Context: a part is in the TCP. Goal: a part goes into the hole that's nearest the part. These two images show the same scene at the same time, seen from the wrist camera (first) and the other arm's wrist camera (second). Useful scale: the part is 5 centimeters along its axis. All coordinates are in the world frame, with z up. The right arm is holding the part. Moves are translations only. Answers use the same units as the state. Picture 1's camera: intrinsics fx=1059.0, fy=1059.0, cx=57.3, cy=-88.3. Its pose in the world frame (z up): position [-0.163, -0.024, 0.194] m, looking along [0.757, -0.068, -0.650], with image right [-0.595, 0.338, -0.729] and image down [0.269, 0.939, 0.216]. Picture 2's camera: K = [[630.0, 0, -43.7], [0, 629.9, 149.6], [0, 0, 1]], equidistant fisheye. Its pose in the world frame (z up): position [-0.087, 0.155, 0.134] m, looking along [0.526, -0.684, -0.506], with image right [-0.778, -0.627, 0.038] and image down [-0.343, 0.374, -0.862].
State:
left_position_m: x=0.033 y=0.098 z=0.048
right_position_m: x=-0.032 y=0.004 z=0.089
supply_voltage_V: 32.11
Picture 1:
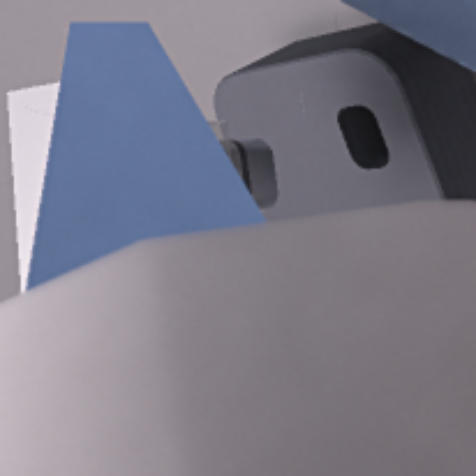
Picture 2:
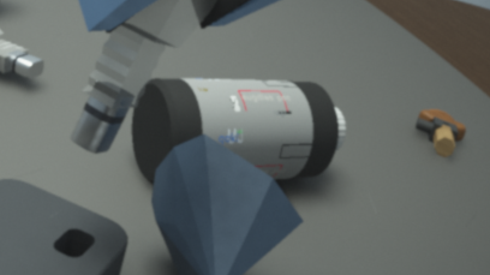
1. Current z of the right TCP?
0.089
